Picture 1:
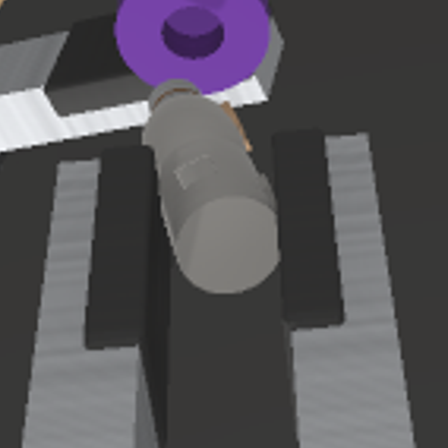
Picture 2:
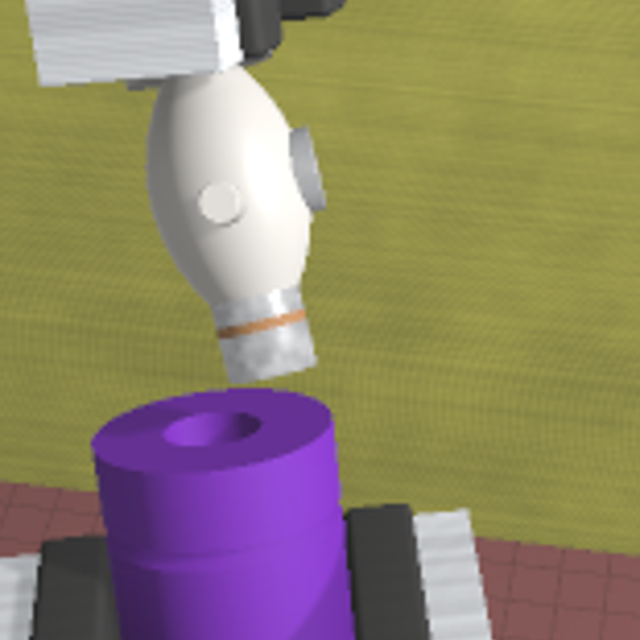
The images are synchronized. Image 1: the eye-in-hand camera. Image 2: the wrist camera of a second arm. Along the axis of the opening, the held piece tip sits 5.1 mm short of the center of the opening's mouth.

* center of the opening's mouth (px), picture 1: [193, 33]
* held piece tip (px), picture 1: [175, 103]
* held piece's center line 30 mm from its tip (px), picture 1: [220, 220]
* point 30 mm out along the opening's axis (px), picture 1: [188, 196]
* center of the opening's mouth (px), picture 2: [212, 428]
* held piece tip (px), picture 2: [273, 374]
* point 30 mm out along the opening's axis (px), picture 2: [159, 16]
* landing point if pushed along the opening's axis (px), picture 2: [281, 441]
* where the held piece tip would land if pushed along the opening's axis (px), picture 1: [176, 78]

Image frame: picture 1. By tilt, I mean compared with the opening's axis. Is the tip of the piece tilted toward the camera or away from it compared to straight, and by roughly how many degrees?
Away from the camera, 13.0°

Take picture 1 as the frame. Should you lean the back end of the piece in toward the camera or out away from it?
away

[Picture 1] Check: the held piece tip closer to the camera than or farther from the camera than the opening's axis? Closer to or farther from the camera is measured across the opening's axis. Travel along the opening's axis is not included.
farther

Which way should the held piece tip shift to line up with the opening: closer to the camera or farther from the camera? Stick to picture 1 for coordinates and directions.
closer

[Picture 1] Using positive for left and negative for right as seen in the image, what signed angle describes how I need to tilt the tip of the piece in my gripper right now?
-9.6°

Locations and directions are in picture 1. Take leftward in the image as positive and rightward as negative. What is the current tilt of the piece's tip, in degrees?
9.6°

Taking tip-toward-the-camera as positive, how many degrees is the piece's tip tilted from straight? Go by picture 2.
14.6 degrees
